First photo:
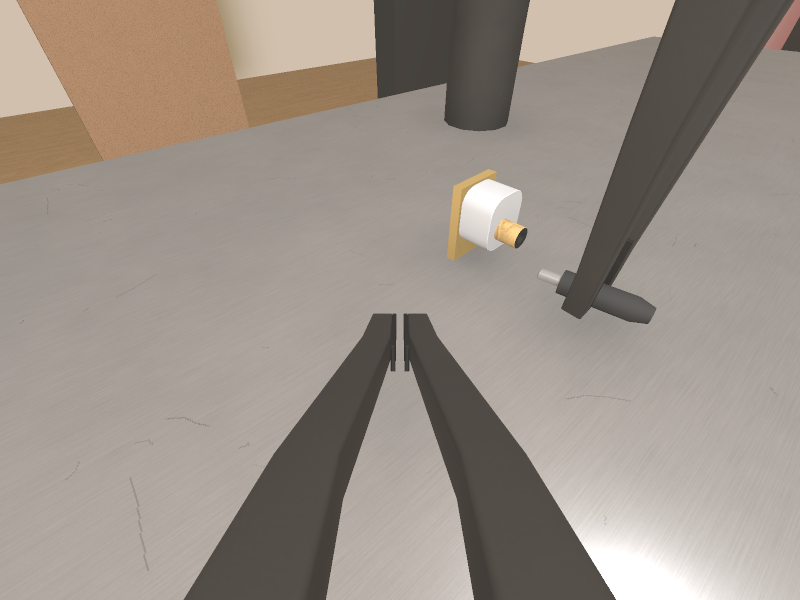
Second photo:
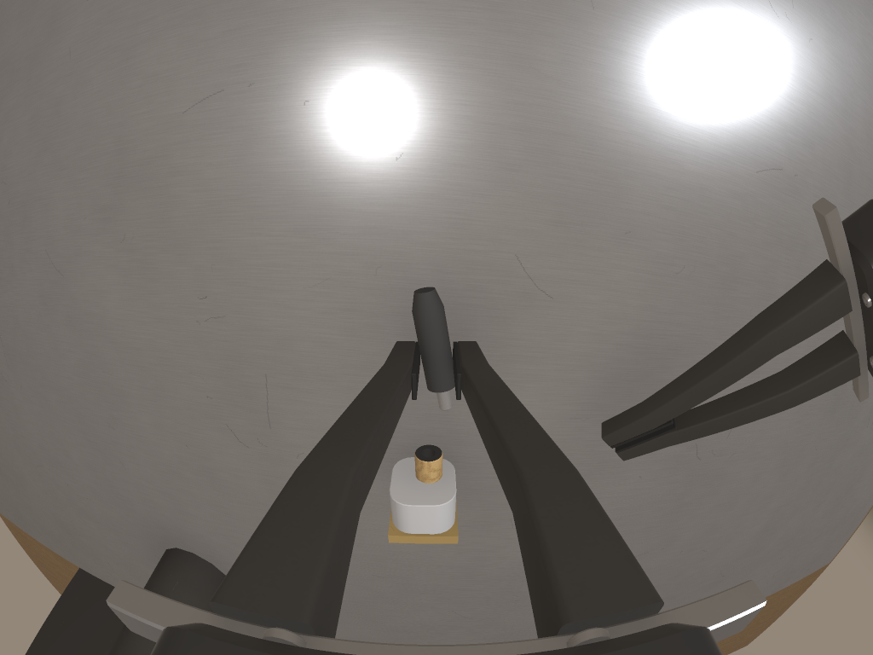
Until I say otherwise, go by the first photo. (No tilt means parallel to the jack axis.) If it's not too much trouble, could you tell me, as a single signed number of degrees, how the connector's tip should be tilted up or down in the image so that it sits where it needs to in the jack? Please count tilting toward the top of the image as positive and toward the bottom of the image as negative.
+5.2°

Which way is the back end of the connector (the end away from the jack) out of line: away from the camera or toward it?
Away from the camera

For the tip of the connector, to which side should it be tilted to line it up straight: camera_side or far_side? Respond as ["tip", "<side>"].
["tip", "far_side"]

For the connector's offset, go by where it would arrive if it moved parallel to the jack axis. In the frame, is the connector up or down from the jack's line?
It's down from the line in the frame.

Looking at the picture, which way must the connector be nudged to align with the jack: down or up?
Up
